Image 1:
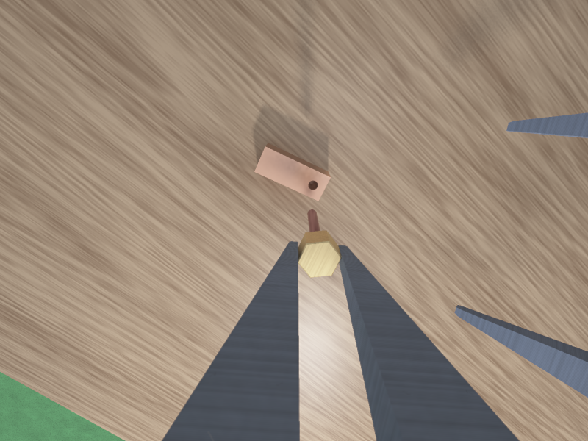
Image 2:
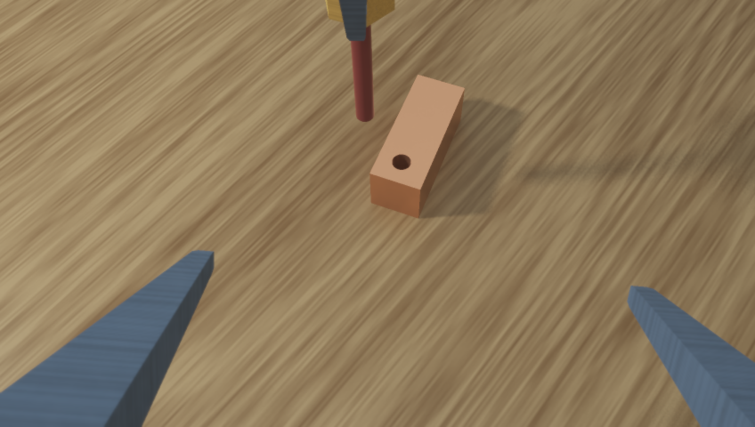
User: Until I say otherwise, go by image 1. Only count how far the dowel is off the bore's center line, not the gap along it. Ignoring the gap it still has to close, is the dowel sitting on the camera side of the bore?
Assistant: No
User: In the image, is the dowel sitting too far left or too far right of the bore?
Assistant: Left
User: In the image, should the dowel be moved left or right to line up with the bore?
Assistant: Right
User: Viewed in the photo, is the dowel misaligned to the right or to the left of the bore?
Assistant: Left
